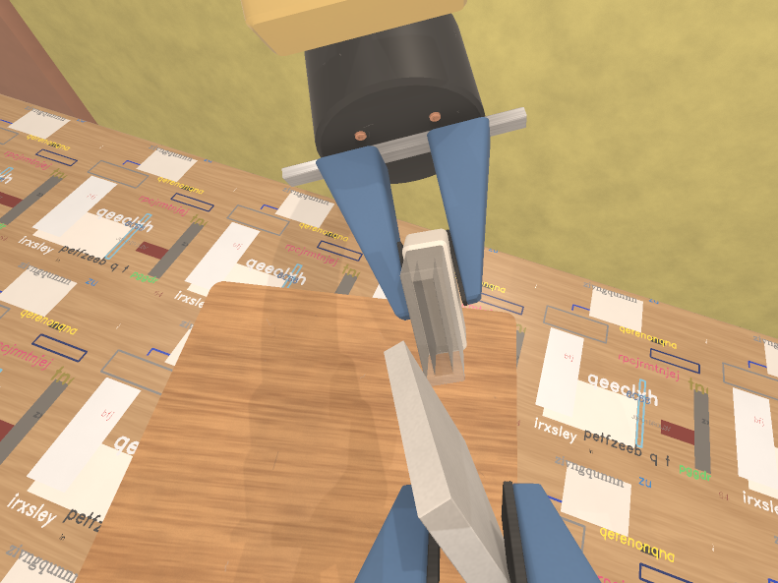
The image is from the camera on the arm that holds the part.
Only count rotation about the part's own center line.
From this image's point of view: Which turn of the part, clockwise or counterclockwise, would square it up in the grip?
Clockwise
